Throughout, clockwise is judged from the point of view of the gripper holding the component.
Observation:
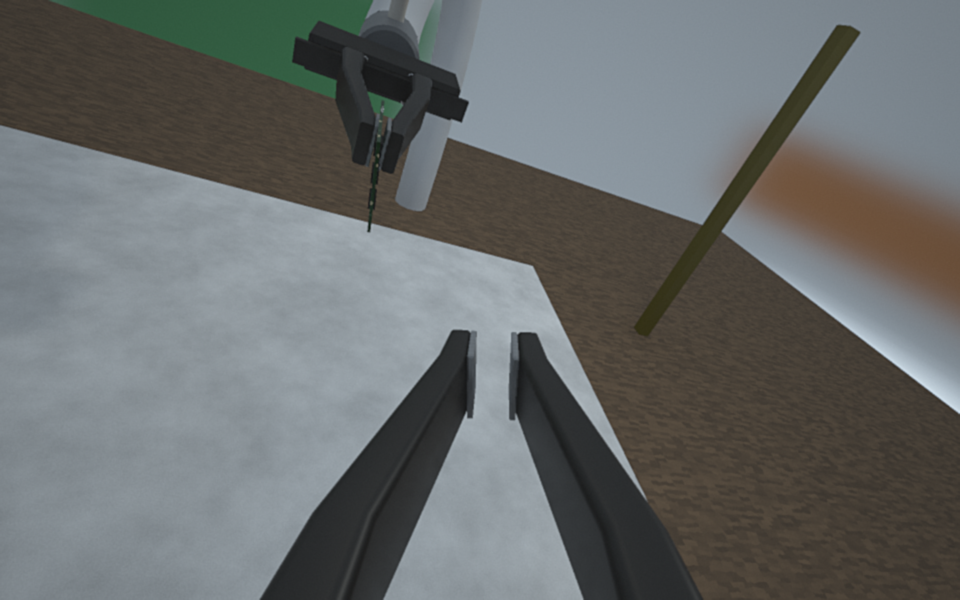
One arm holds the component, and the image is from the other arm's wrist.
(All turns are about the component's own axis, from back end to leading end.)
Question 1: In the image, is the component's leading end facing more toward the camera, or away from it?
toward
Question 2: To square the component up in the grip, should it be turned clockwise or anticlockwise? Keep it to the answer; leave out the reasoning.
anticlockwise
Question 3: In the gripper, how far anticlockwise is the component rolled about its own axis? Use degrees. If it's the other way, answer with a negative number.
-7.8
